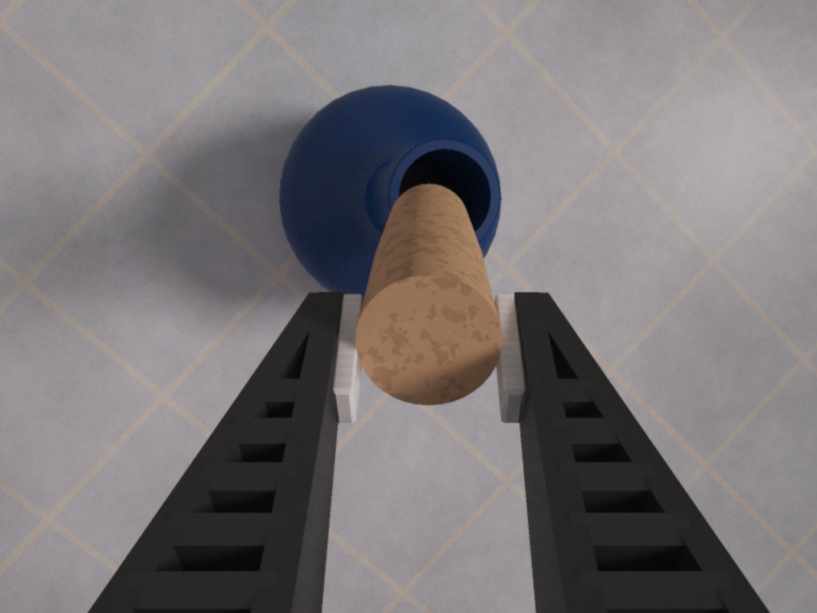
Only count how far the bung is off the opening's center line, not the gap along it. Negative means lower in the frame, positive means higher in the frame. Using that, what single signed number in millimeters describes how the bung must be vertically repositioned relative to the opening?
+4.3 mm

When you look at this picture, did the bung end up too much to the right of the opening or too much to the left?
left

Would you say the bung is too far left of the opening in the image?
Yes

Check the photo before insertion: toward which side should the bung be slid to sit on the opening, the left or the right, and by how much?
The right, 4.5 mm

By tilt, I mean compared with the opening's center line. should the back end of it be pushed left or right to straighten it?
right

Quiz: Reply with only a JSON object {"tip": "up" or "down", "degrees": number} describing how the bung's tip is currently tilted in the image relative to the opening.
{"tip": "up", "degrees": 17}
